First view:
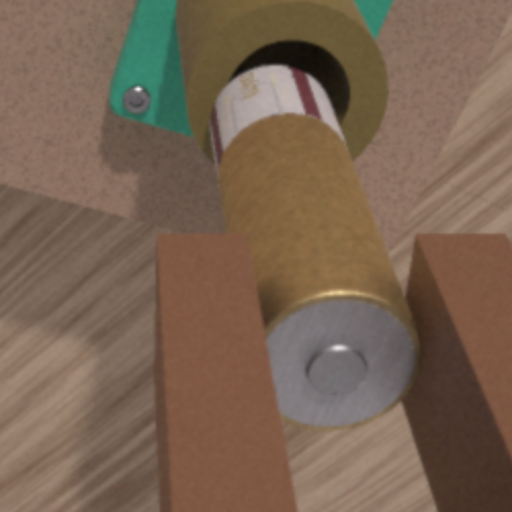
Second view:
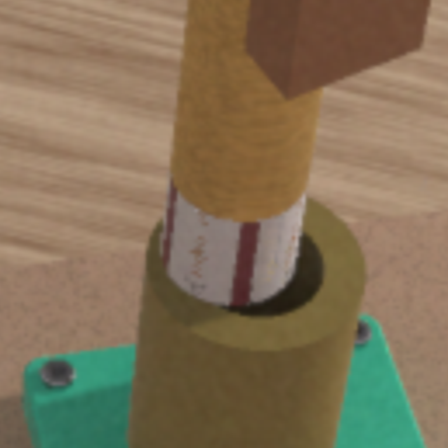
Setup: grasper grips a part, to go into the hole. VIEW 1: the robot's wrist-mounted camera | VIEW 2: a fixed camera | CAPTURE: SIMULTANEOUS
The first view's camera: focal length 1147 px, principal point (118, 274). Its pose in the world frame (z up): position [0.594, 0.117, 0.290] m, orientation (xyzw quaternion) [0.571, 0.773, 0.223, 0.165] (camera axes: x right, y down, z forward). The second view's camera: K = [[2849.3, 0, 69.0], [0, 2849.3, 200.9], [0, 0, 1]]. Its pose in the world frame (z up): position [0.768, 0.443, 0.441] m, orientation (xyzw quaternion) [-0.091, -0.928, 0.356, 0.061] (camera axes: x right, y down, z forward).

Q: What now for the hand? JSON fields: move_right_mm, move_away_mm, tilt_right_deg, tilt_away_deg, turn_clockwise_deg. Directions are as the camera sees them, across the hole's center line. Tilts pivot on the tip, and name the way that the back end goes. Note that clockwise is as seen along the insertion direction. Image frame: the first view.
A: {"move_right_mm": 3.8, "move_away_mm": -2.5, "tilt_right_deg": 0, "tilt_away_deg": 0, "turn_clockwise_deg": 0}
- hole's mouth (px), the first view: (287, 99)
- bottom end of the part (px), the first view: (270, 122)
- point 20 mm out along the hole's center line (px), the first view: (303, 151)
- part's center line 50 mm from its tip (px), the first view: (312, 277)
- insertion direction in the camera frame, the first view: [0.00, -0.53, 0.85]
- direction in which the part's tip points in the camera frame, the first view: [0.00, -0.53, 0.85]
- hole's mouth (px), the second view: (256, 264)
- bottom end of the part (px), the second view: (227, 255)
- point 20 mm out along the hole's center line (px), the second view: (268, 177)
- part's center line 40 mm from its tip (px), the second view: (252, 74)
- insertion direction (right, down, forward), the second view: [-0.05, 0.67, 0.74]
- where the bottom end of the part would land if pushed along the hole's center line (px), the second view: (227, 260)
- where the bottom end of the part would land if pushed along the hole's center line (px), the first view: (269, 118)
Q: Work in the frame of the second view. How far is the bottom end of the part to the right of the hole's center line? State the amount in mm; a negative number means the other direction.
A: -5
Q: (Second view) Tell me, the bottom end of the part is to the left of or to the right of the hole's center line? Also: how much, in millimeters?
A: left, 5 mm
